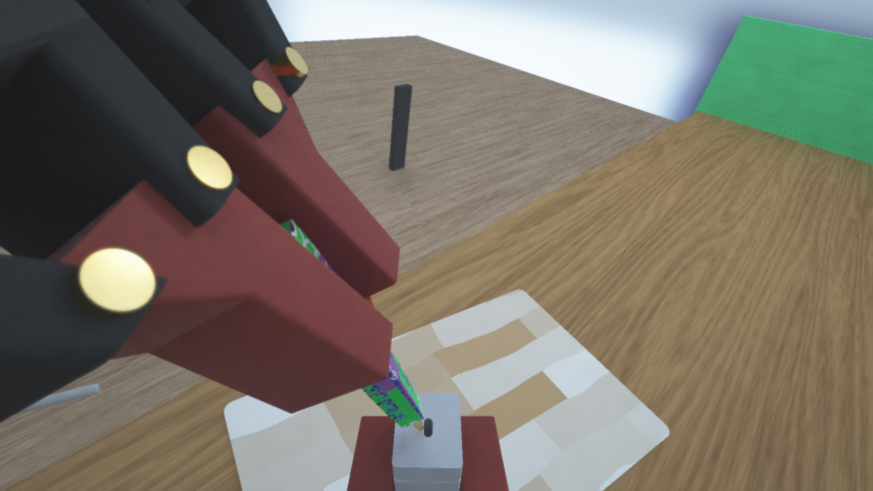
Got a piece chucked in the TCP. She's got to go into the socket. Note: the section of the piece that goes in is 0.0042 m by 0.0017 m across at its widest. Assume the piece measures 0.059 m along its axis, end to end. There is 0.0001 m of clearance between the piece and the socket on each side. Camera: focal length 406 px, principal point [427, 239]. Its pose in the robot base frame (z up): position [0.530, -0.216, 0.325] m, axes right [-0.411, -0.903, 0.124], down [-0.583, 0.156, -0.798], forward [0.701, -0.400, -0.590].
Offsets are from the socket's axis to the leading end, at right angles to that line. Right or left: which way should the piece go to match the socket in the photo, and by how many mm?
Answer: Right, 2.1 mm

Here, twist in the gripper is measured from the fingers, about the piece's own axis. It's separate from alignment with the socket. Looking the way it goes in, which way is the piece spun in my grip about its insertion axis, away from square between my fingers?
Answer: Counterclockwise

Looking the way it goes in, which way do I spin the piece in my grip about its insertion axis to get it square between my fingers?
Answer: Clockwise

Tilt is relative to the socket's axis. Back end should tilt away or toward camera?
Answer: away

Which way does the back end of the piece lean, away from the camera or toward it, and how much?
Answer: Toward the camera, 3 degrees.

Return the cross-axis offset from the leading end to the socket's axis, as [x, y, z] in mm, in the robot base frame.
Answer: [-0.8, -1.9, 0.3]

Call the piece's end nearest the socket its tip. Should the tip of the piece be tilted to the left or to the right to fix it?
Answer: The tip should be tilted to the left.

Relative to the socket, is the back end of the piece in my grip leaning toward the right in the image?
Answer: No

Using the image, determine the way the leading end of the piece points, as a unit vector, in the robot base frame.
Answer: [-0.13, -0.43, -0.89]

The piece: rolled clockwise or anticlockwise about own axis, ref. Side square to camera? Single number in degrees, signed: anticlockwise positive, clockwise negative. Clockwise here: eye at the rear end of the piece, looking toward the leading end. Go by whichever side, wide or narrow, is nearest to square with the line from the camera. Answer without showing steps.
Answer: -20

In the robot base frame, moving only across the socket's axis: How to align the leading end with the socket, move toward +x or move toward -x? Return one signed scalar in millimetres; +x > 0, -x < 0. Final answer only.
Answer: -0.8

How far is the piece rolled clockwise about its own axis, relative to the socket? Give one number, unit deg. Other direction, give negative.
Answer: -17

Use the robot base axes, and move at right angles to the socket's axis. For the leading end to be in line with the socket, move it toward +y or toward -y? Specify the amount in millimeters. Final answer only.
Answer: -y, 1.9 mm
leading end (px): [419, 423]
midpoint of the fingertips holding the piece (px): [350, 321]
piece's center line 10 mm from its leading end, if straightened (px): [418, 398]
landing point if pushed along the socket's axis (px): [419, 427]
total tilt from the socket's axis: 20 deg
